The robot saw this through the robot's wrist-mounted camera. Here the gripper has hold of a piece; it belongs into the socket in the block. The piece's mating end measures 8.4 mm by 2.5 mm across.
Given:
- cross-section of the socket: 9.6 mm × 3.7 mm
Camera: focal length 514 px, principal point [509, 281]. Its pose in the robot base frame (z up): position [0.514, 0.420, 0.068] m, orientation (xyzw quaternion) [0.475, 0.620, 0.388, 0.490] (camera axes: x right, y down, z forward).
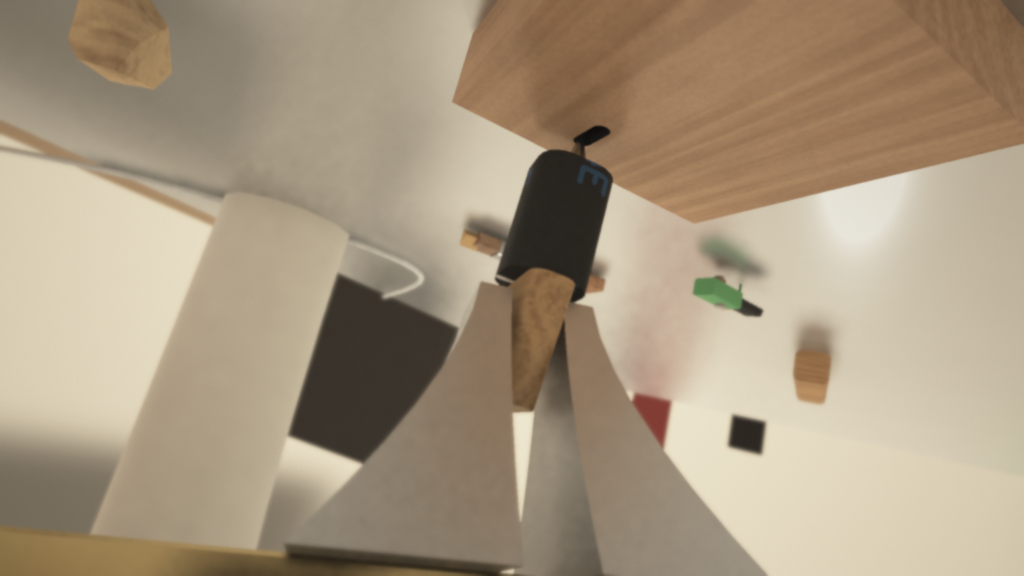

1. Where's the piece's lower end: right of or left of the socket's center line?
Left

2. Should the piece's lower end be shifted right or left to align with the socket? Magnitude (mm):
Right, 2 mm

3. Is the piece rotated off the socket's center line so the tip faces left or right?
Right

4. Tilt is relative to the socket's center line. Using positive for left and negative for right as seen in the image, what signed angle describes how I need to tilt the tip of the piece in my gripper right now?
1.9°

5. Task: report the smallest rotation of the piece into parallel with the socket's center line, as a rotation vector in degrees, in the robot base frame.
[-3, 7, 0]

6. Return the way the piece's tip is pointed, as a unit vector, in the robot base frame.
[0.12, 0.05, -0.99]

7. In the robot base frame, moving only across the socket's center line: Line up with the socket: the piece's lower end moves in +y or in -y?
+y

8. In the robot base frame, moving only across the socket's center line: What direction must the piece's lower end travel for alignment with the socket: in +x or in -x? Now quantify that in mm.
-x, 3 mm

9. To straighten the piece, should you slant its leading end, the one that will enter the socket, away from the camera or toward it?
toward

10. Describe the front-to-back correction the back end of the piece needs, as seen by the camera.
Leaning away from the camera

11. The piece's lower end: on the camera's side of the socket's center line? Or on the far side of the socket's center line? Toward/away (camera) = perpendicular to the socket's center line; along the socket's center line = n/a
Far side

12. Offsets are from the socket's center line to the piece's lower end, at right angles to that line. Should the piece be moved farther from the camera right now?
No

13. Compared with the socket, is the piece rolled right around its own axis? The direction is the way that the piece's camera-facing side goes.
No

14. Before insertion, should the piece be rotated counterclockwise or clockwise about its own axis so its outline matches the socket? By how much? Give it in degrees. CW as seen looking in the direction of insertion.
Clockwise, 11.5 deg

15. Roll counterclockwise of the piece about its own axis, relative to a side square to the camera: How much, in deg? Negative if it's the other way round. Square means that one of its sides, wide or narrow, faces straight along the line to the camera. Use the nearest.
-16.3
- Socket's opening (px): [591, 136]
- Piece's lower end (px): [578, 144]
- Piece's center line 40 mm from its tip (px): [526, 331]
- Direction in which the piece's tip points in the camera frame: [0.27, -0.90, 0.33]
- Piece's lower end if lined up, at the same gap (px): [590, 137]
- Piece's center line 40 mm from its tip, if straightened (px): [532, 338]
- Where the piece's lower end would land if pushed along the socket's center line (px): [578, 142]
